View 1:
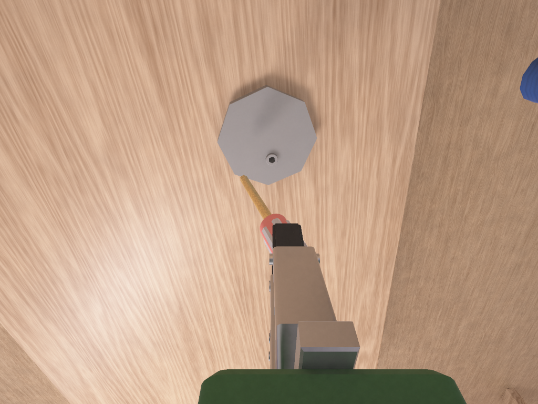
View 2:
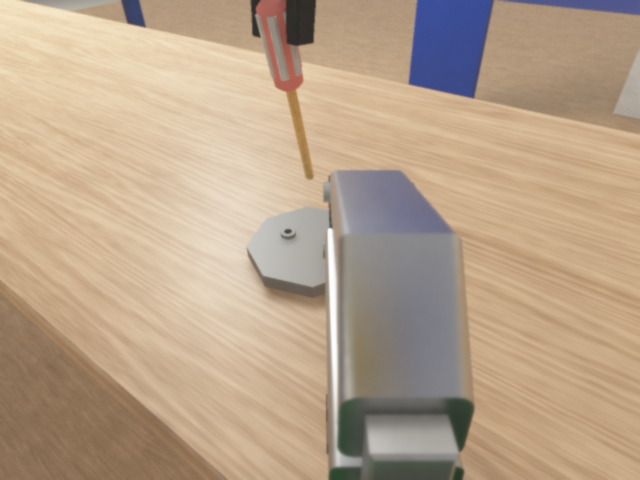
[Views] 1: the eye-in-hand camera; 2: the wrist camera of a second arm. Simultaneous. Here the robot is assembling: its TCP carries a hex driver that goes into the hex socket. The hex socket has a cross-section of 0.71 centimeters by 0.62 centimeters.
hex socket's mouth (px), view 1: [272, 159]
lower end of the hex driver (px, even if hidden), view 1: [243, 178]
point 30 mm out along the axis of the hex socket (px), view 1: [275, 172]
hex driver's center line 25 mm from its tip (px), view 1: [250, 190]
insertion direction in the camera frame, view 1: [-0.10, -0.51, 0.86]
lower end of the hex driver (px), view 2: [310, 177]
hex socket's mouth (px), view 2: [288, 231]
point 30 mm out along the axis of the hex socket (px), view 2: [285, 199]
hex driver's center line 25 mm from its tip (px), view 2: [304, 151]
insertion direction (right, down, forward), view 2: [0.02, 0.78, 0.63]
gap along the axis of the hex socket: 34.0 mm
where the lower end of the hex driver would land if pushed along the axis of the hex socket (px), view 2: [311, 213]
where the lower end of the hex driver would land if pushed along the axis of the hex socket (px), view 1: [242, 163]
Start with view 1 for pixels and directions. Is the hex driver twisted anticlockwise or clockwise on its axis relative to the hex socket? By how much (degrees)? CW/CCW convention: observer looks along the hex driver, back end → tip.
Can't tell exactly from this view: probably between 13 degrees clockwise and 21 degrees anticlockwise. I'd look again from closer, or from another side.
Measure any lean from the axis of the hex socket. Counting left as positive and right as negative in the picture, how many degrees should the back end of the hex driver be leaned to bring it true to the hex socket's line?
12°
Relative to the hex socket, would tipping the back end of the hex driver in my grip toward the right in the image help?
No
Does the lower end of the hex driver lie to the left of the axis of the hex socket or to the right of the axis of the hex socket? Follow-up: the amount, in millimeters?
29.5 mm left
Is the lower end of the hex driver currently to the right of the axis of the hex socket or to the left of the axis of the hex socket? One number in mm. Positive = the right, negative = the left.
-29.5
